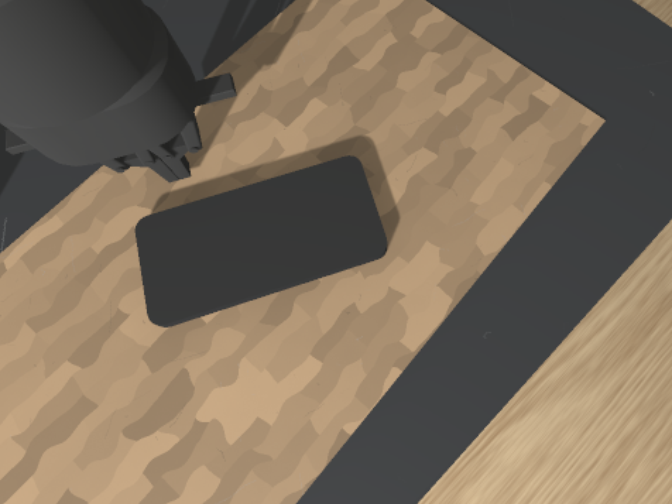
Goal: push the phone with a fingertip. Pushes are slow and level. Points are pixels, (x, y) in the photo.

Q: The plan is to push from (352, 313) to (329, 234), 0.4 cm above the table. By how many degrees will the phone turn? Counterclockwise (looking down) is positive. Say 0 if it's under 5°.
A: 17
